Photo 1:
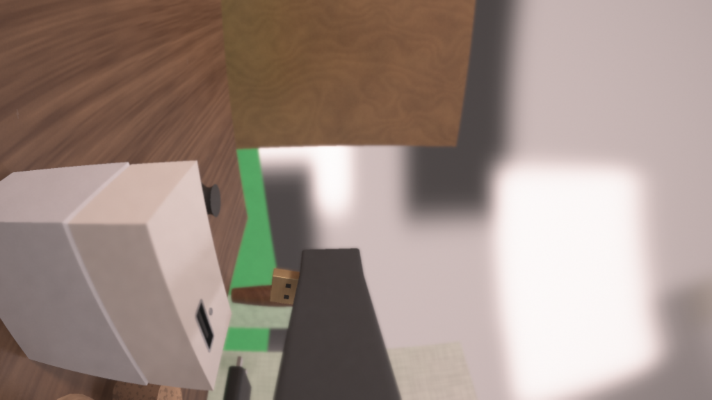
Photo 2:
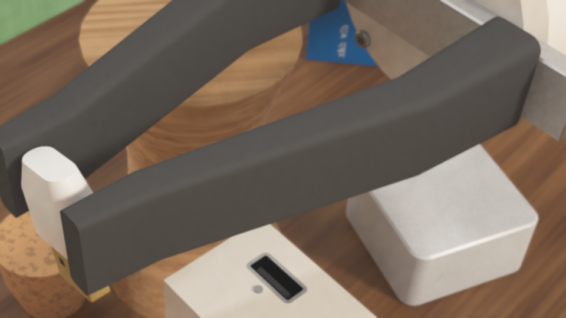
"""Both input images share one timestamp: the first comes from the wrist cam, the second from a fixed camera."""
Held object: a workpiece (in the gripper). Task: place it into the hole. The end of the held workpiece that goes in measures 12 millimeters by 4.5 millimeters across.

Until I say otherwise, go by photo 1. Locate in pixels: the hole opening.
(205, 326)
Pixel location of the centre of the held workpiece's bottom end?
(271, 284)
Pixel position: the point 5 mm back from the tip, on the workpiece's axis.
(285, 286)
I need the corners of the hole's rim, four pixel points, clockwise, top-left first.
(201, 301), (213, 335), (209, 350), (195, 316)
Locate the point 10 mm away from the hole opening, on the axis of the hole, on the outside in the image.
(244, 328)
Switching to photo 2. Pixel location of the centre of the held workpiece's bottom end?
(85, 283)
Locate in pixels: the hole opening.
(276, 277)
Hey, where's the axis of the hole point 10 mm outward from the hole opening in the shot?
(279, 247)
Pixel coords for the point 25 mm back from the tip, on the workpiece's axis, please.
(55, 183)
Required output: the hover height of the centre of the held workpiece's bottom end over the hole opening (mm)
10.3 mm
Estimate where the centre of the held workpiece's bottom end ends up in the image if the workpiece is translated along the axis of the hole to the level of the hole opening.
(89, 313)
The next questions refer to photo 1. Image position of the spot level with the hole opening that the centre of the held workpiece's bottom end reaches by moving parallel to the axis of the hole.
(242, 284)
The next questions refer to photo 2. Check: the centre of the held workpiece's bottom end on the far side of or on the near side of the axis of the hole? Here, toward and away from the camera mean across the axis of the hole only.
Near side
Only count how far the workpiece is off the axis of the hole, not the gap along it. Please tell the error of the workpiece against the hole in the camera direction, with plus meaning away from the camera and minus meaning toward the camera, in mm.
-7.4 mm
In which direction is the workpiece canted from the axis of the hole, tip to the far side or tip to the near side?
Near side
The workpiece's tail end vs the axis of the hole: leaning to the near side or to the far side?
Far side
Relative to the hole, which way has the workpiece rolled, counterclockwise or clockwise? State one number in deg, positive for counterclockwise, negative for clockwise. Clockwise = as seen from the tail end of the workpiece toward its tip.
0
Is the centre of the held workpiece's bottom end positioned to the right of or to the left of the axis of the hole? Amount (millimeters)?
Left, 39.6 mm
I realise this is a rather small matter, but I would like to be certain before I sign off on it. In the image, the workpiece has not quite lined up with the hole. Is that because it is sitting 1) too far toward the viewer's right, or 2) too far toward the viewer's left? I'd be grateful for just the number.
2
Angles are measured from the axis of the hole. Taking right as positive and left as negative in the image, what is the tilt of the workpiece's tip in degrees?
8°
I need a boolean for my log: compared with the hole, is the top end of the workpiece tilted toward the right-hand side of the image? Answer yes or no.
no
